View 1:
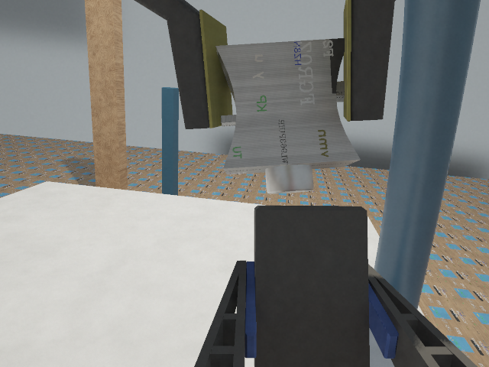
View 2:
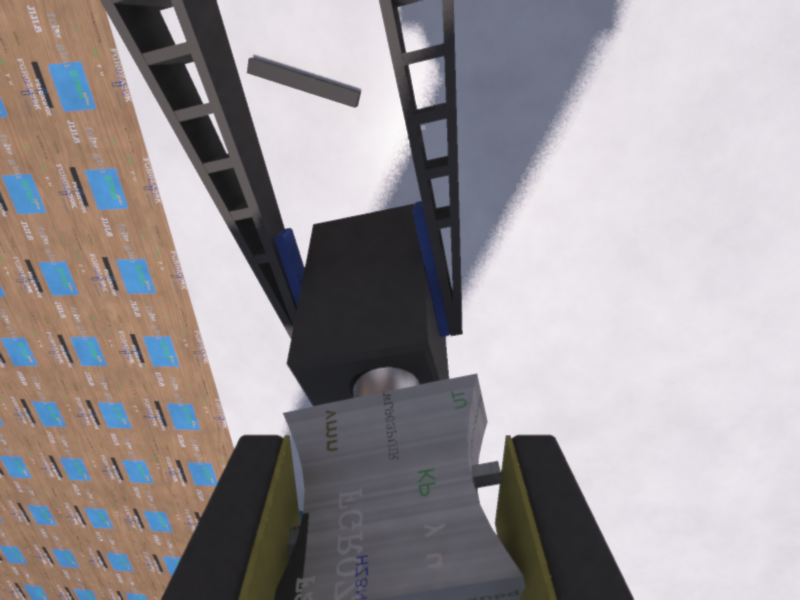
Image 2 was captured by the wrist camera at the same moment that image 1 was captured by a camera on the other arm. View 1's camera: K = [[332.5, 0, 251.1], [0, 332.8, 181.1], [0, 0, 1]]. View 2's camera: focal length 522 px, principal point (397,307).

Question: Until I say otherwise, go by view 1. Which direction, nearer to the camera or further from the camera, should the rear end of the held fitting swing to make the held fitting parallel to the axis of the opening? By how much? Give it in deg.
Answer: 0°
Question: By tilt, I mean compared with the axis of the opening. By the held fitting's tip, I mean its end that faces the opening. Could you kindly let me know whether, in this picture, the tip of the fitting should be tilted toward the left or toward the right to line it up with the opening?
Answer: The tip should be tilted toward the left.
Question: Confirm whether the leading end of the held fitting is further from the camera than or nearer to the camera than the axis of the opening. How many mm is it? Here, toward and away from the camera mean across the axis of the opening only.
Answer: Nearer, 5.3 mm
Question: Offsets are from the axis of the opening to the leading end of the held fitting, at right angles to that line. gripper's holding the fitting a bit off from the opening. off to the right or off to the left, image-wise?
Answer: to the left
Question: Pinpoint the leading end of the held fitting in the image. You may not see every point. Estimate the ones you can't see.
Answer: (290,192)
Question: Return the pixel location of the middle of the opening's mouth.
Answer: (296,205)
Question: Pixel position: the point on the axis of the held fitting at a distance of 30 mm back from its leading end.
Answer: (282,84)
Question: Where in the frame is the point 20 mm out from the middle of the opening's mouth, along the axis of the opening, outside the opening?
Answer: (296,136)
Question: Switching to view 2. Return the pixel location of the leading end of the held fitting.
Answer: (386,387)
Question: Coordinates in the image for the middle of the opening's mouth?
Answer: (381,388)
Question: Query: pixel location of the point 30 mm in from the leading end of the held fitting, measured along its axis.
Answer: (398,550)
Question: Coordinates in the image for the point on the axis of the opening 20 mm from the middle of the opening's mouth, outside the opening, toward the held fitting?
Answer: (378,481)
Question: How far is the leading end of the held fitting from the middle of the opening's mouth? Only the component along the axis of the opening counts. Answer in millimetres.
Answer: 3.7 mm
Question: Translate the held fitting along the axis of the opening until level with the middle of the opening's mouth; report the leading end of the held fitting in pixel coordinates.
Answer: (386,371)
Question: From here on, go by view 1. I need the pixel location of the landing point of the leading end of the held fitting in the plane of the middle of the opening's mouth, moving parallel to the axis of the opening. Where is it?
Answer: (290,206)
